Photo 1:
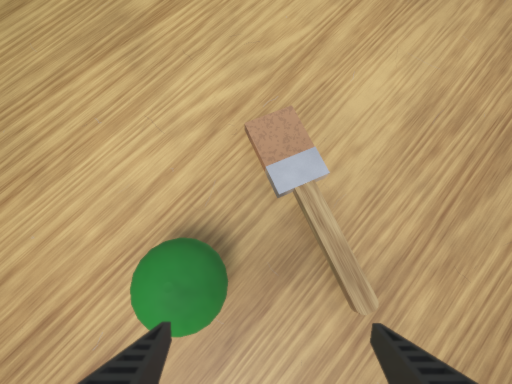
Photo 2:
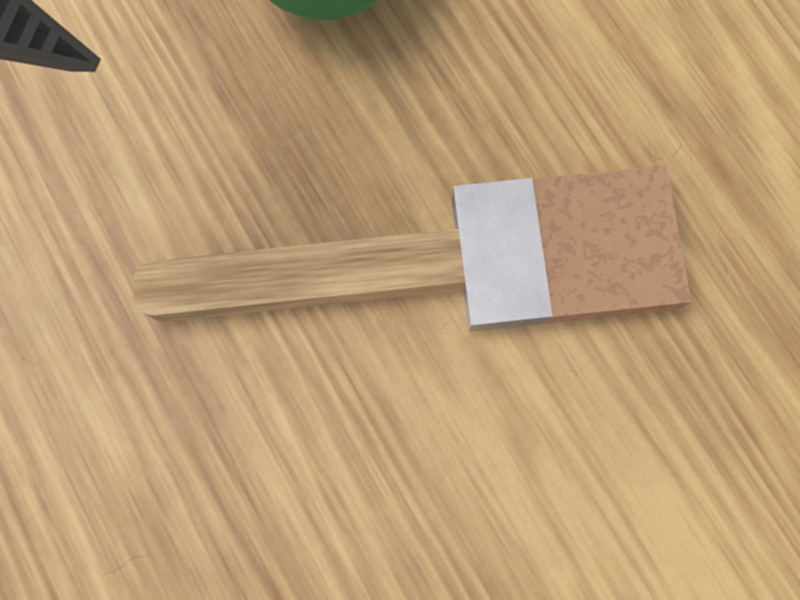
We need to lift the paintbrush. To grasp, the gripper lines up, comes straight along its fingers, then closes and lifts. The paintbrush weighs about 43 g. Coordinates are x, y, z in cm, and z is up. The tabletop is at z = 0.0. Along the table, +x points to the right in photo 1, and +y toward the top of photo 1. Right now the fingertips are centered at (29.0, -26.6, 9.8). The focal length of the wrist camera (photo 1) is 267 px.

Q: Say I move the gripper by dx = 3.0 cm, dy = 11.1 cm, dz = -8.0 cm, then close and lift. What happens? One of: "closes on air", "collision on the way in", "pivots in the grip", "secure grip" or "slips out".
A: closes on air

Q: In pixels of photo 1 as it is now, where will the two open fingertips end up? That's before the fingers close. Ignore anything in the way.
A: (248, 159) and (348, 161)
